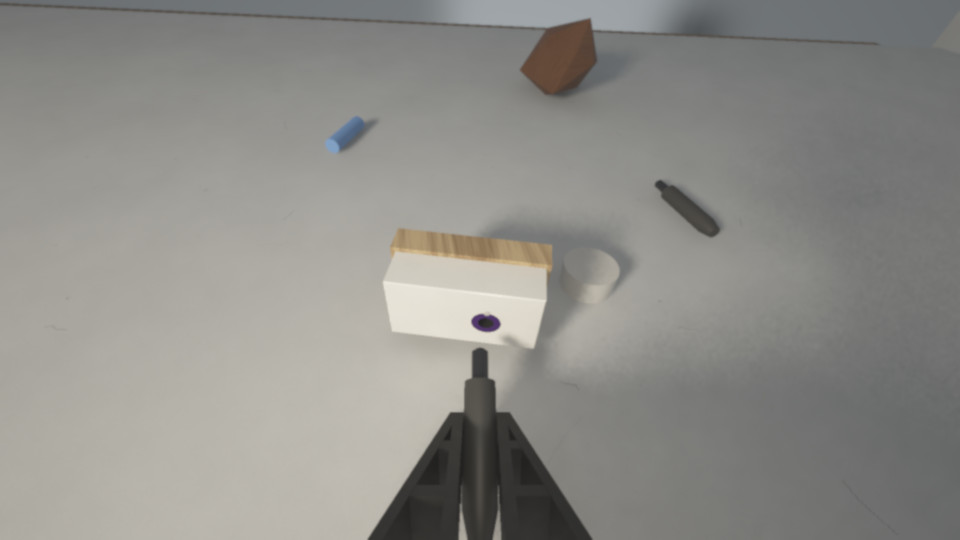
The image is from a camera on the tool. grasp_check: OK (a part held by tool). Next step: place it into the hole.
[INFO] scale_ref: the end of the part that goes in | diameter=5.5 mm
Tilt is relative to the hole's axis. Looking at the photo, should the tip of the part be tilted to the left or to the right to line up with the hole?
To the right.
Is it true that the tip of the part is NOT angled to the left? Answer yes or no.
no
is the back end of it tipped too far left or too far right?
right
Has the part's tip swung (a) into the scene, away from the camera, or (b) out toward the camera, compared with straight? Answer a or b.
b
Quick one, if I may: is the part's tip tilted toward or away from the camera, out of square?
Toward
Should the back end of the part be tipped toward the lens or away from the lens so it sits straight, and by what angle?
Toward the lens, 11°
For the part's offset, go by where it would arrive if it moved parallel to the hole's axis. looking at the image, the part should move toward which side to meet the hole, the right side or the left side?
the right side
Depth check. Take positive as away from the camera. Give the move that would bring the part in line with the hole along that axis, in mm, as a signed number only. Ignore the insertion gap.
+1
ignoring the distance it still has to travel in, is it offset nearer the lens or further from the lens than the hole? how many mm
nearer the lens, 1 mm
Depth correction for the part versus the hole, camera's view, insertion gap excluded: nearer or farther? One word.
farther
